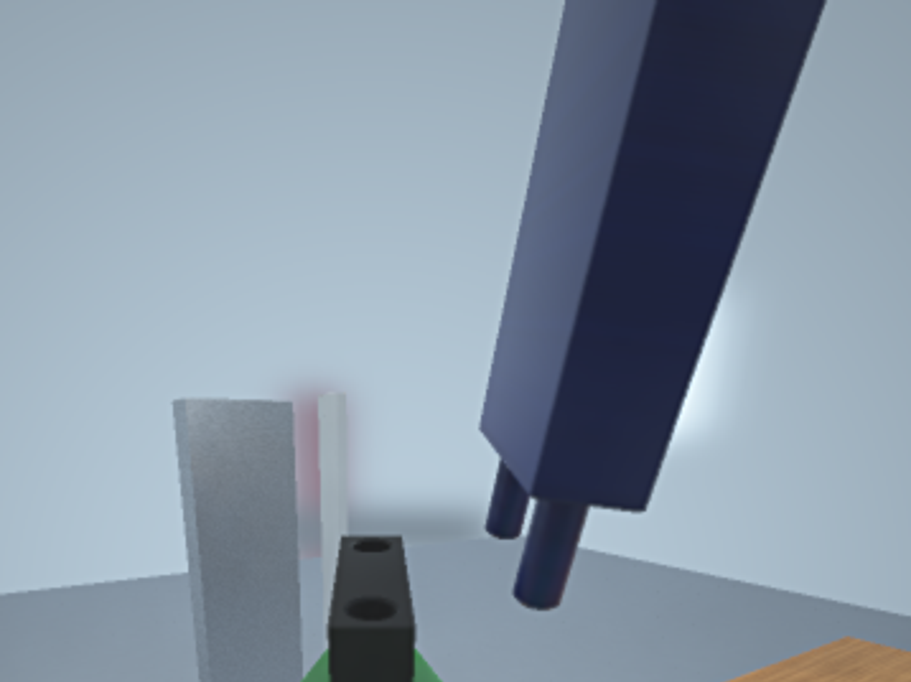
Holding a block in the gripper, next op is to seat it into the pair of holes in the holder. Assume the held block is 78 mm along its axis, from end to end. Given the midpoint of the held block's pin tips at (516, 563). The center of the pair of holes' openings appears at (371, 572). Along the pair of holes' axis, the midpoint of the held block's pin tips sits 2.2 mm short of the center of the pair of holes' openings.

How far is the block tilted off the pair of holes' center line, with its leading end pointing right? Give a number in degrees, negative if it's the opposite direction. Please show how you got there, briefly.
Leading end at (516, 563)
50 mm back along its center line: (641, 78)
If it were straight, that would be at (572, 79)
The difference has a component of 68.0 px right
At about 10.88 px/mm, that's 68.0 / 10.88 = 6.2 mm
Its tail end leans asin(6.2 / 50) = 7° that way, so its leading end points left
Answer: -7
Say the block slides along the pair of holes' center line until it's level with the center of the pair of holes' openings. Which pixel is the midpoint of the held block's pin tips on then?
(514, 579)
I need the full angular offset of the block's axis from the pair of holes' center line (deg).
7
